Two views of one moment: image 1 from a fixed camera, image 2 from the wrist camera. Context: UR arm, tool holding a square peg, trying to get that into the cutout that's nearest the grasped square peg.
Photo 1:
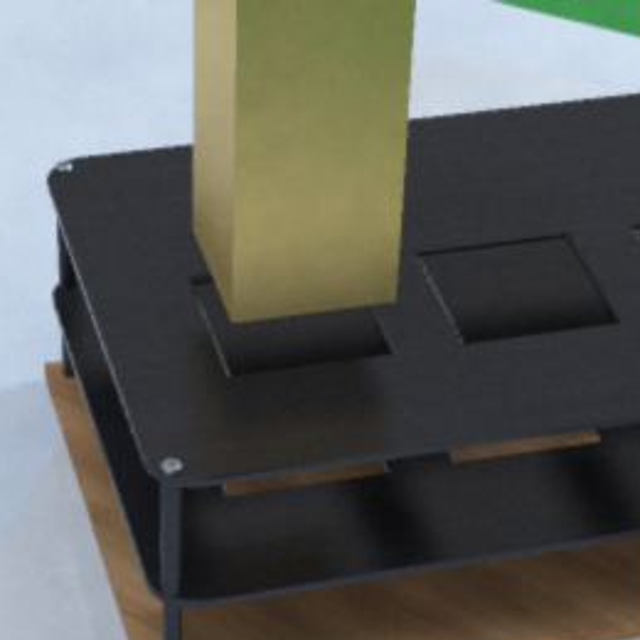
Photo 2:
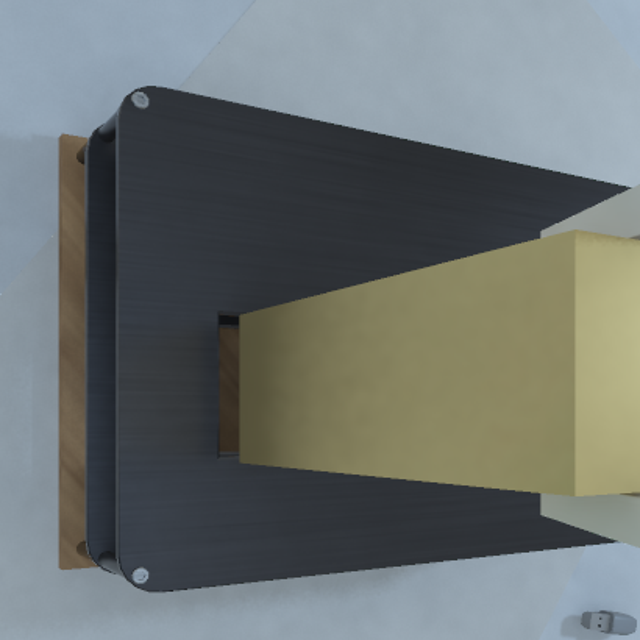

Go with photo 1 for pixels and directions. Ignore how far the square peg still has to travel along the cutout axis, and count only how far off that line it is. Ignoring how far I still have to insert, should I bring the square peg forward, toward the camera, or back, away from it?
I should bring it back.
